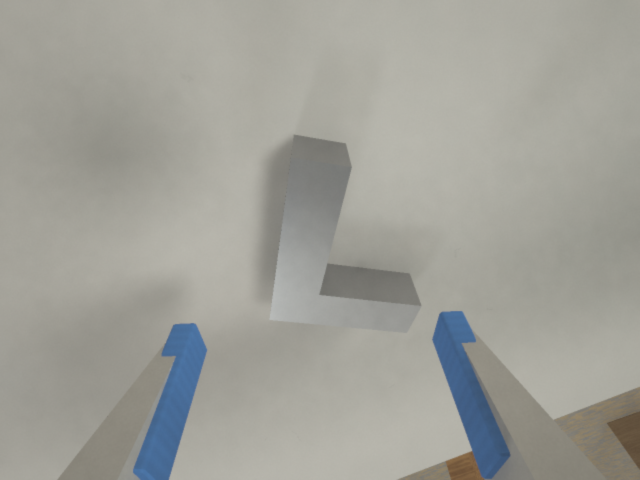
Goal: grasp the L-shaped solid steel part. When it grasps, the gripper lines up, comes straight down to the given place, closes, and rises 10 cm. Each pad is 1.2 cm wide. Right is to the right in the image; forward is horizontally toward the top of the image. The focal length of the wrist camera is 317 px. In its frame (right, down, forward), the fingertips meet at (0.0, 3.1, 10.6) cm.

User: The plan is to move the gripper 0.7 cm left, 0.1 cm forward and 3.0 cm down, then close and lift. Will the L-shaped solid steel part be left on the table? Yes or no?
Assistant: No

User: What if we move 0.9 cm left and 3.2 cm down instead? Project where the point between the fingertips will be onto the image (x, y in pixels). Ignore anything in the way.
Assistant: (296, 267)

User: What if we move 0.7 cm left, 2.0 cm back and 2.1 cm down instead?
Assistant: (302, 319)

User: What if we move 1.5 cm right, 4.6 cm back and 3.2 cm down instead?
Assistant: (347, 334)

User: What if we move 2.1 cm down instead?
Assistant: (317, 285)
